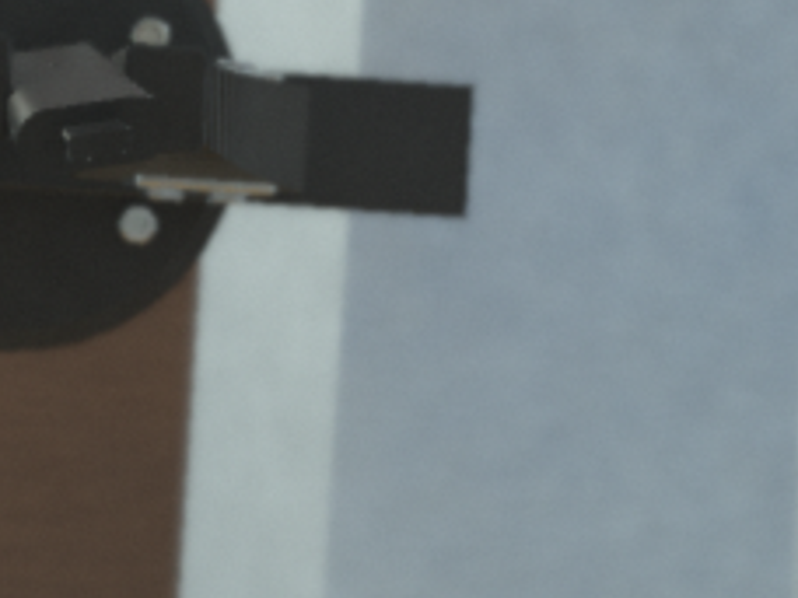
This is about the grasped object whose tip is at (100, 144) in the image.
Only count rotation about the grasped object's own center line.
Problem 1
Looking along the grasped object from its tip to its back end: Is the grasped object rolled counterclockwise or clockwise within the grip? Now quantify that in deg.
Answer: 13 degrees counterclockwise
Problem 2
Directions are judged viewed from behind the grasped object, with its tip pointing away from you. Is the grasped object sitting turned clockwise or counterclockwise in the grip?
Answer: clockwise
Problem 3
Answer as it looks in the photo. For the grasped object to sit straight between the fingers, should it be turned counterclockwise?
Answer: no
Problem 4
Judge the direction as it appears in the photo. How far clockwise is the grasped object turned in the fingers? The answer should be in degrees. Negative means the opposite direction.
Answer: -13
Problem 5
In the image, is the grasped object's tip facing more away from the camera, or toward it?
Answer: toward
